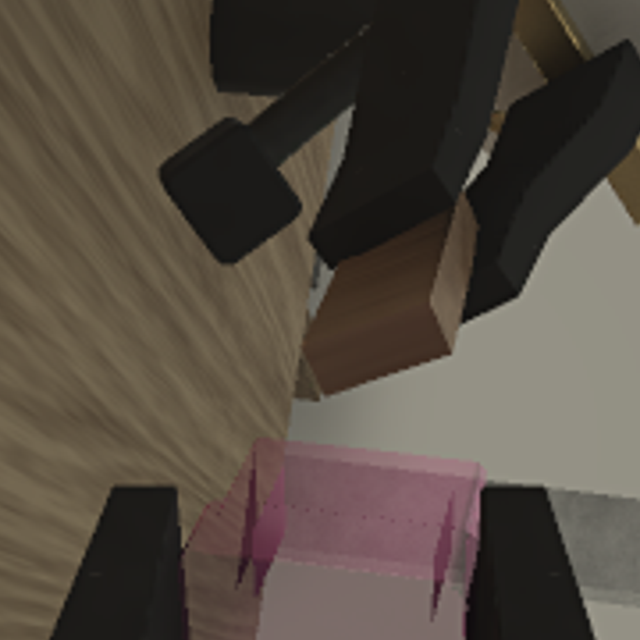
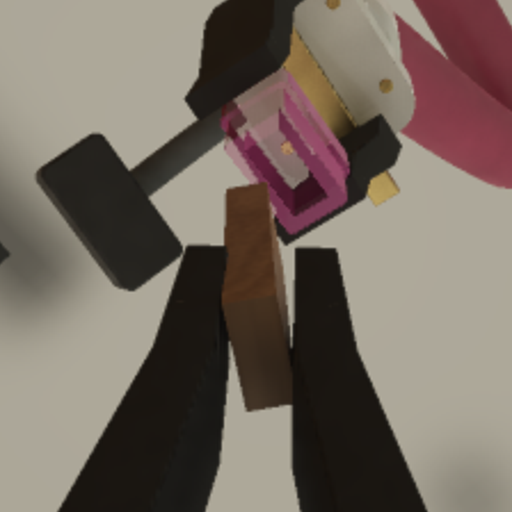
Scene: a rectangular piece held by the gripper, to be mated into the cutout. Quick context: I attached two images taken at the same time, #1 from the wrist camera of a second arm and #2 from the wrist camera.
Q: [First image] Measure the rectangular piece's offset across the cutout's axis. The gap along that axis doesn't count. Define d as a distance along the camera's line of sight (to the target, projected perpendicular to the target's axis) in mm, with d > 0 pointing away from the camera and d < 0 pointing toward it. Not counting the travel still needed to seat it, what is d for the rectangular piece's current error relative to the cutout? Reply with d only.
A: -2.9
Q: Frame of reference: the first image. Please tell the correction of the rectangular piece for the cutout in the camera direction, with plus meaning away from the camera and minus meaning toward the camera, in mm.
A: +2.9 mm
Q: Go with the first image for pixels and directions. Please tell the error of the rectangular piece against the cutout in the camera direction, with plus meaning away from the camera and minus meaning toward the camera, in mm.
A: -2.9 mm
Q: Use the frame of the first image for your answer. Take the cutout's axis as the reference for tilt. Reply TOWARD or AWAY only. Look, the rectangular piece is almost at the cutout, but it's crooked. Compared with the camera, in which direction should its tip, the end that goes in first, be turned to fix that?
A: AWAY
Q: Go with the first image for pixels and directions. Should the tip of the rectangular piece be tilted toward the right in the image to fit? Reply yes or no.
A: no
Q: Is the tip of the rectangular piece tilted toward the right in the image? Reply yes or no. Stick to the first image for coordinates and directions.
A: yes
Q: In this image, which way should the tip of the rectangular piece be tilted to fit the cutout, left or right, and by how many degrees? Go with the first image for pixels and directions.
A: Left, 2 degrees
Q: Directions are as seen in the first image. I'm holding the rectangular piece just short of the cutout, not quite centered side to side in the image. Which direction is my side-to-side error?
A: Leftward.
